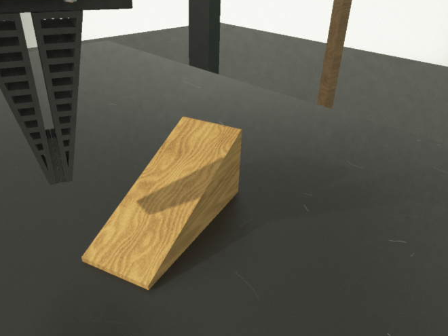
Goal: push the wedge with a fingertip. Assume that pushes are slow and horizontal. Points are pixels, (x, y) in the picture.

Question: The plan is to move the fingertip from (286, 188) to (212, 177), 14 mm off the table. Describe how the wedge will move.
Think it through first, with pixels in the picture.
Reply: In the picture, it goes mostly left.
The center of mass is at (183, 188).
The push's line passes above the center of mass.
Pushing left, above the center of mass, turns it counterclockwise.
Answer: It slides, and turns counterclockwise by about 20° (seen from above).
